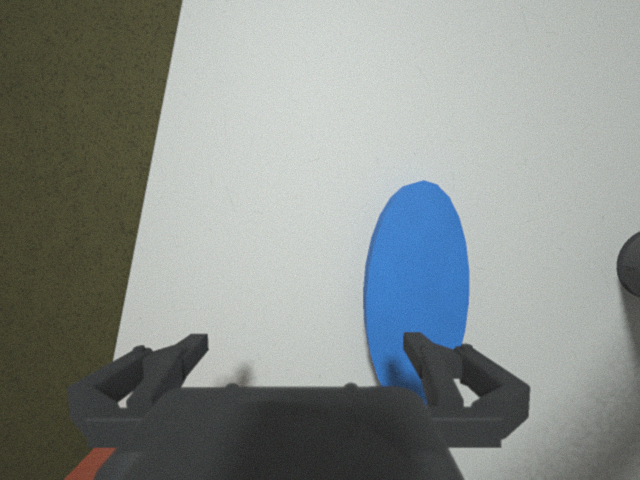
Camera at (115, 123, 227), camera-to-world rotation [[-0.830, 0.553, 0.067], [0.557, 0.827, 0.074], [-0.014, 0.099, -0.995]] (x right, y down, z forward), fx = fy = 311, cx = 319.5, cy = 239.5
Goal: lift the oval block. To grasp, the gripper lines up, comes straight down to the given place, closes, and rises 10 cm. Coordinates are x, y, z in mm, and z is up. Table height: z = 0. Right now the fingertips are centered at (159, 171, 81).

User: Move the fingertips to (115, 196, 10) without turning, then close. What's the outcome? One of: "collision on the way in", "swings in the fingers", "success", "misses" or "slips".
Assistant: collision on the way in
